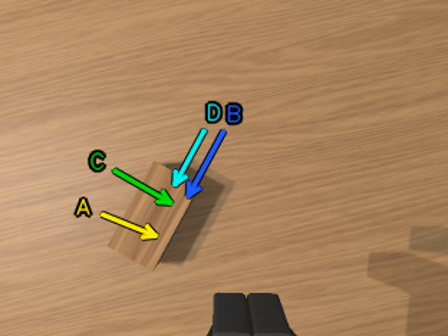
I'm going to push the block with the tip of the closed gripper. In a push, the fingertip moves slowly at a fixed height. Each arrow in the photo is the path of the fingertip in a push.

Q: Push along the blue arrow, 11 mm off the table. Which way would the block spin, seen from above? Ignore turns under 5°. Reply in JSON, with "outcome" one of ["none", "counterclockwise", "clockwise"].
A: {"outcome": "clockwise"}
